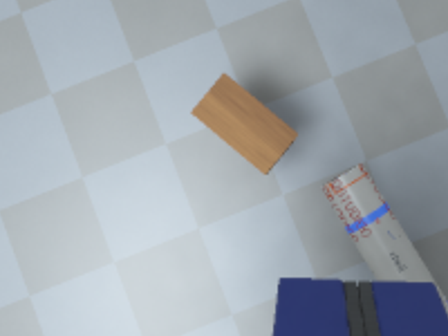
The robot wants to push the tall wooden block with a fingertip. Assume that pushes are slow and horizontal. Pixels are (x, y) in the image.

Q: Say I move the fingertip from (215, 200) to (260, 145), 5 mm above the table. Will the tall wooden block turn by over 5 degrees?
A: Yes.
